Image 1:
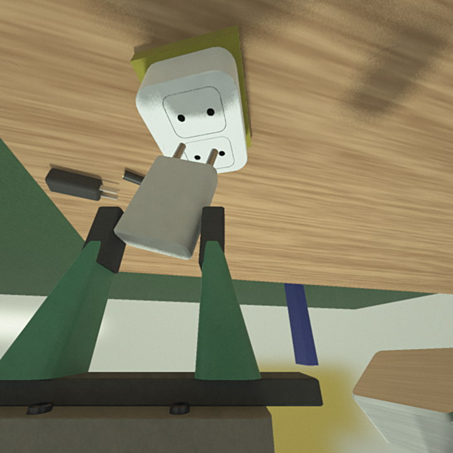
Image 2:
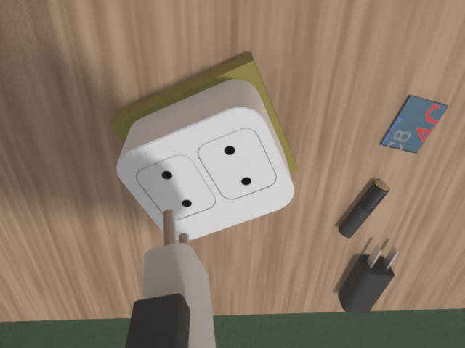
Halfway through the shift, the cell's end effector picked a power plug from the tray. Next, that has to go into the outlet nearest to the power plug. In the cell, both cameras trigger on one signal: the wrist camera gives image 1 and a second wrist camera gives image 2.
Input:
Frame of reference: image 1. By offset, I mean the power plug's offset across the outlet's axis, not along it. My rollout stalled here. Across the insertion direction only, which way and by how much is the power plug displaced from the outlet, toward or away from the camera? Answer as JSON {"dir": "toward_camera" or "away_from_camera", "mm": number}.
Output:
{"dir": "away_from_camera", "mm": 2}
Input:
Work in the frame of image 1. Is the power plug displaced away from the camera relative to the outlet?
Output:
Yes
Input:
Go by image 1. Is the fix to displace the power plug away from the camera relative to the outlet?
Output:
No
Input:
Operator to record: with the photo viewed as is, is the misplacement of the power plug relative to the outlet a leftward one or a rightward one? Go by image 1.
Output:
Rightward
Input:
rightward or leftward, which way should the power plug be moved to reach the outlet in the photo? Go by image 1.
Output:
leftward
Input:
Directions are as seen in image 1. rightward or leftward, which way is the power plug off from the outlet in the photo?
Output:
rightward
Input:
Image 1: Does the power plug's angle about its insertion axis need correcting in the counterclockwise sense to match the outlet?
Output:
Yes.
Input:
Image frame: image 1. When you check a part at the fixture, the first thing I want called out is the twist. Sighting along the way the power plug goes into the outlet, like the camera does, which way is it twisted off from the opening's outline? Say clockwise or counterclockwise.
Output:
clockwise
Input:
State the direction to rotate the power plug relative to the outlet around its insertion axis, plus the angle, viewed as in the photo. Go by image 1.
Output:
counterclockwise, 11.5°
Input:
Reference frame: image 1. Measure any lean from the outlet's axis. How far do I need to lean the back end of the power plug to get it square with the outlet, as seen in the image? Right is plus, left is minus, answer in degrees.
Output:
13.5°
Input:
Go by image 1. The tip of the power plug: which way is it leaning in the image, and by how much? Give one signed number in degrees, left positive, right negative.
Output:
-13.5°
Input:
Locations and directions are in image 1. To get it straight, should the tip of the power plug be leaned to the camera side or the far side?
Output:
Lean it 5.8° to the far side.
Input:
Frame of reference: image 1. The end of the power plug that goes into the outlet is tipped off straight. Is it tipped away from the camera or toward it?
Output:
toward
